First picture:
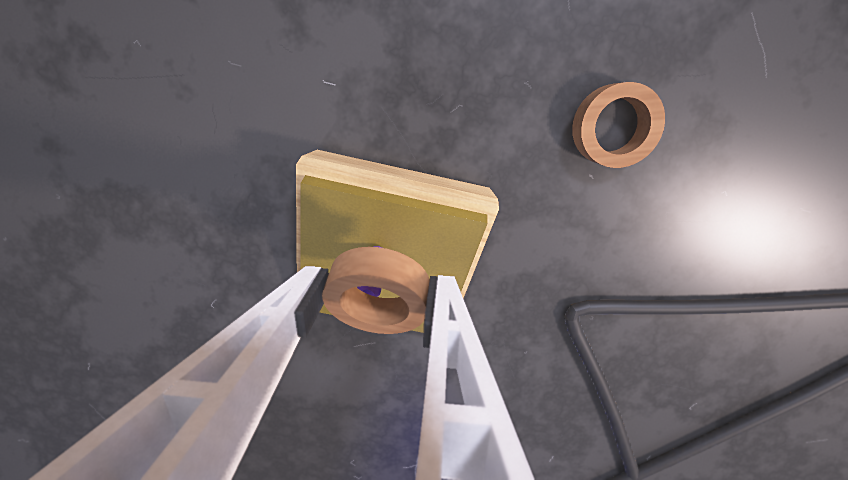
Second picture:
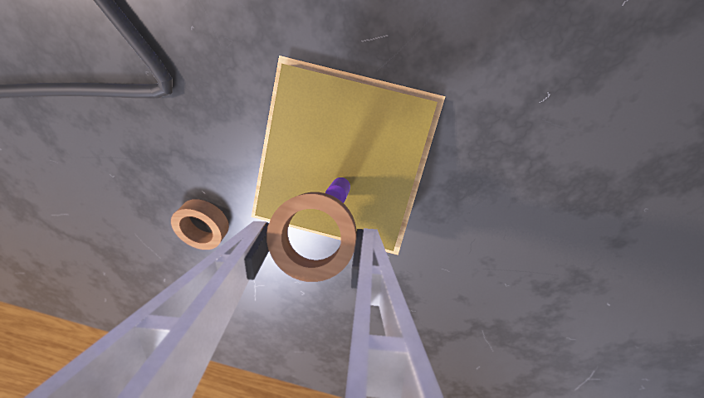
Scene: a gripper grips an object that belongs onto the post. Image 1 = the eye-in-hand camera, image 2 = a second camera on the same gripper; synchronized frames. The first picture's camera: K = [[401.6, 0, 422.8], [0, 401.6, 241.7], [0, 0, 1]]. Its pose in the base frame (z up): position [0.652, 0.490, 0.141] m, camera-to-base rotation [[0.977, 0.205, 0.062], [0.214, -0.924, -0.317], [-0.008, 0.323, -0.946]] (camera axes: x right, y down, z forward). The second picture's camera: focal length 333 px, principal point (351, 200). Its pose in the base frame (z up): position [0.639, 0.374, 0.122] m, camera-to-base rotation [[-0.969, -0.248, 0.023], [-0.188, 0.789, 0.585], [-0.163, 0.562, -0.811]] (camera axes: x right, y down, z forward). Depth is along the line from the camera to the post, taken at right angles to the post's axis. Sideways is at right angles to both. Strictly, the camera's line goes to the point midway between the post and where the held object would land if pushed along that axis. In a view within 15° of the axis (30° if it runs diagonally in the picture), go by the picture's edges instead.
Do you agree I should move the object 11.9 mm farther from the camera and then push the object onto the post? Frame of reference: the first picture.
No. Swing the object's back end 8° closer to the camera, pivoting on its leading end. Then make that move, and slide it straight on.
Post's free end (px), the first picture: (367, 294)
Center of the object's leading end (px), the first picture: (380, 279)
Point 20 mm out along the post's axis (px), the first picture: (352, 353)
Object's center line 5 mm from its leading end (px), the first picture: (377, 294)
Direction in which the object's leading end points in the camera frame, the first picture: [0.12, -0.74, 0.66]
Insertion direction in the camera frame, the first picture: [0.09, -0.64, 0.76]
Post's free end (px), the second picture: (334, 197)
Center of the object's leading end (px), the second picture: (315, 232)
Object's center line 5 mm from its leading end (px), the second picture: (313, 236)
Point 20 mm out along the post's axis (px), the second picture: (324, 214)
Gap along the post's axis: 4.3 mm
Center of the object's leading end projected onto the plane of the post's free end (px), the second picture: (317, 228)
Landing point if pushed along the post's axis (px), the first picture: (383, 267)
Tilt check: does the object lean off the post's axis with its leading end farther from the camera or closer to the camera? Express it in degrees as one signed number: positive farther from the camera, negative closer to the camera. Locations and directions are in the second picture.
8
